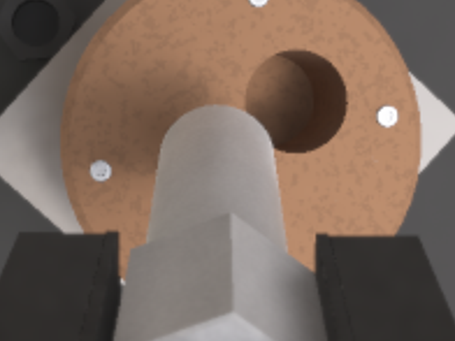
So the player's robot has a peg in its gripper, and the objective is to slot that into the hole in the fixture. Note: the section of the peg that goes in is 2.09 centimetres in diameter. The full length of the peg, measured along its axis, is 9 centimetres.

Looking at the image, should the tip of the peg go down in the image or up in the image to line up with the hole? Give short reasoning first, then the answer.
Leading end at [216, 156], hole at [296, 101]
Gap along the axis ≈ 21.2 mm
Pushed straight in, it lands at [202, 150]
Its miss has a component of 48.2 px down in the image
Scale that way ≈ 4.9 px/mm
Offset = 48.2 / 4.9 = 9.8 mm
Answer: up
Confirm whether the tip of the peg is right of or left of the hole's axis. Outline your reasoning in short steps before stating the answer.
Leading end at [216, 156], hole at [296, 101]
Gap along the axis ≈ 21.2 mm
Pushed straight in, it lands at [202, 150]
Its miss has a component of 93.3 px left
Scale that way ≈ 4.86 px/mm
Offset = 93.3 / 4.86 = 19.2 mm
Answer: left
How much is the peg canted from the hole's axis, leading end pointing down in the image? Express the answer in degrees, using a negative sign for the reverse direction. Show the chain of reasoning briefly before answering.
Leading end at [216, 156]
50 mm back along its center line: [215, 271]
If it were straight, that would be at [264, 177]
The difference has a component of 96.3 px down in the image
At about 7.07 px/mm, that's 96.3 / 7.07 = 13.6 mm
Its back end leans asin(13.6 / 50) = 16° that way, so its leading end points up in the image
Answer: -16
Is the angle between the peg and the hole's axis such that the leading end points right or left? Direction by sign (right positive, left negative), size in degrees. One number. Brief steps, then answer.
Leading end at [216, 156]
50 mm back along its center line: [215, 271]
If it were straight, that would be at [264, 177]
The difference has a component of 45.3 px left
At about 7.06 px/mm, that's 45.3 / 7.06 = 6.4 mm
Its back end leans asin(6.4 / 50) = 7° that way, so its leading end points right
Answer: +7
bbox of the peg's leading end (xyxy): [171, 112, 262, 198]
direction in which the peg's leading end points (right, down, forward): [0.06, -0.33, 0.94]
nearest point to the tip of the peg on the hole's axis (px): [319, 102]
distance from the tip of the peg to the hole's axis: 21.6 mm
